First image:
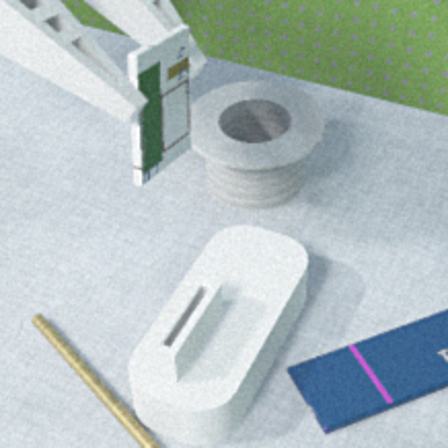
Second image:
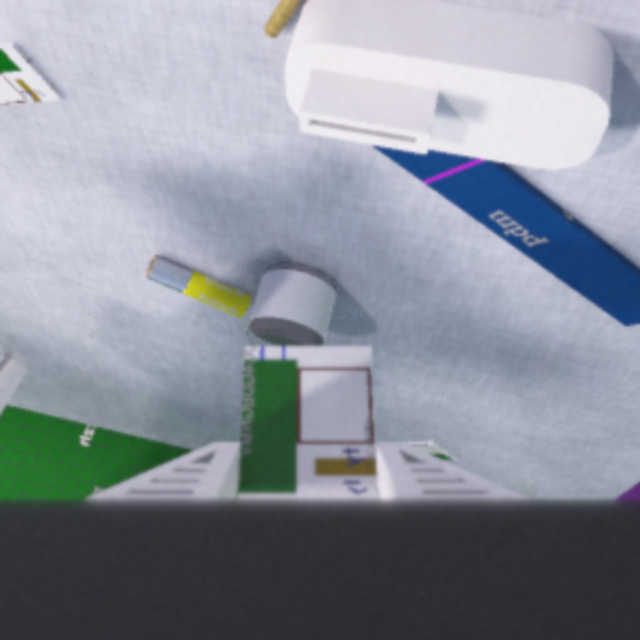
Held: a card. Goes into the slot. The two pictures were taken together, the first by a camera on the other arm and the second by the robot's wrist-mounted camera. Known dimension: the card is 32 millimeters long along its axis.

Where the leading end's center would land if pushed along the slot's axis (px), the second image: [363, 125]
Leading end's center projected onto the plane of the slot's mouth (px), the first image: [177, 310]
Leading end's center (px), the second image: [308, 347]
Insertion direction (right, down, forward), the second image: [0.23, -0.83, 0.51]
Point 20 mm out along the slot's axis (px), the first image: [182, 265]
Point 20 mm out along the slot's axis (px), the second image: [344, 207]

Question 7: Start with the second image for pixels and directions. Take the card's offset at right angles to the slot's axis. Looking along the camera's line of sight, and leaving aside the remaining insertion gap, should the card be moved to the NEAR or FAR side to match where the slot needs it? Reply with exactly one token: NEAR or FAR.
FAR

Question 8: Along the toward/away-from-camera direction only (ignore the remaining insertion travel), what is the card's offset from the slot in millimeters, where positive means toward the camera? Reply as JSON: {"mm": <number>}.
{"mm": 3}
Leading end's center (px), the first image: [163, 166]
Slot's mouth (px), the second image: [363, 132]
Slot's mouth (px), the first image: [186, 314]
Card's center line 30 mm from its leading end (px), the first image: [160, 47]

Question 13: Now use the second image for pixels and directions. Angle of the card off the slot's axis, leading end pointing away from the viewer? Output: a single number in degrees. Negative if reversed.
+6

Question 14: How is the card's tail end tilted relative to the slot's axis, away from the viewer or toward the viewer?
Toward
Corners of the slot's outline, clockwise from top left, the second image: [310, 120], [417, 139], [416, 145], [310, 126]
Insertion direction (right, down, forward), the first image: [0.06, 0.73, 0.68]

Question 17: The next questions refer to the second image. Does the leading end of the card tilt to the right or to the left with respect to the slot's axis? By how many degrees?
Left, 13 degrees

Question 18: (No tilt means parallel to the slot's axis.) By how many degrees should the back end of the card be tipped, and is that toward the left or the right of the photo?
13°, toward the left.
